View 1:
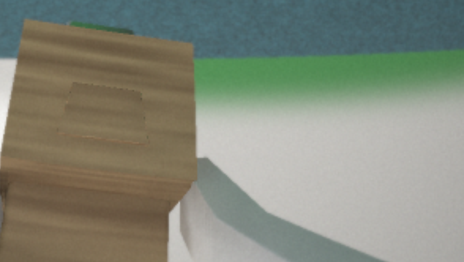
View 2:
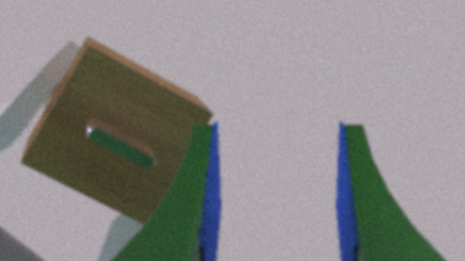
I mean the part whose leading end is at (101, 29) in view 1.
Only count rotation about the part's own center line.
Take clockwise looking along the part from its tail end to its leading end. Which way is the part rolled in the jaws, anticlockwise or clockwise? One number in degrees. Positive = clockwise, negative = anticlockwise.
10

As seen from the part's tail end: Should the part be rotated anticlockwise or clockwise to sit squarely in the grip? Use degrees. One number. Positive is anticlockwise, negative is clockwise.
10

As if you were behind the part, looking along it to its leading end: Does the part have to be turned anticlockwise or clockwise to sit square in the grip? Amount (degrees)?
anticlockwise, 10°

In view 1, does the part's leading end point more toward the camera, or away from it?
away
